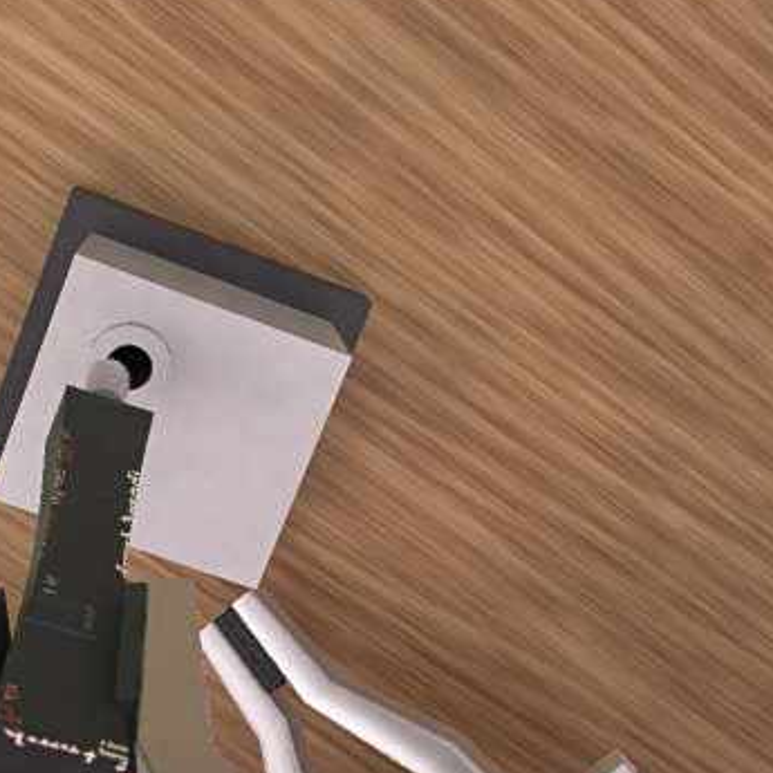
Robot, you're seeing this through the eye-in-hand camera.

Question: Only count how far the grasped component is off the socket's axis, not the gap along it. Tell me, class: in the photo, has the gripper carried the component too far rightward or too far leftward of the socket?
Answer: It has carried it too far leftward.
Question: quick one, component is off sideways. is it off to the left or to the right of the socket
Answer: to the left
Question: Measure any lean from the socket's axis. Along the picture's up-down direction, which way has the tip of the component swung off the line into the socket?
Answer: Upward
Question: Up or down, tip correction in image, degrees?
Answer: Down 14°
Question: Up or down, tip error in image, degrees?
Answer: Up 14°
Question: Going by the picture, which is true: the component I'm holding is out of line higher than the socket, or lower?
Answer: higher
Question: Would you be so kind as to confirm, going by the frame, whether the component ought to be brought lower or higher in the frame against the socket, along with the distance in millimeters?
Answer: Lower, 1 mm
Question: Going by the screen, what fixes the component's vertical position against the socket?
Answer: Bring it lower
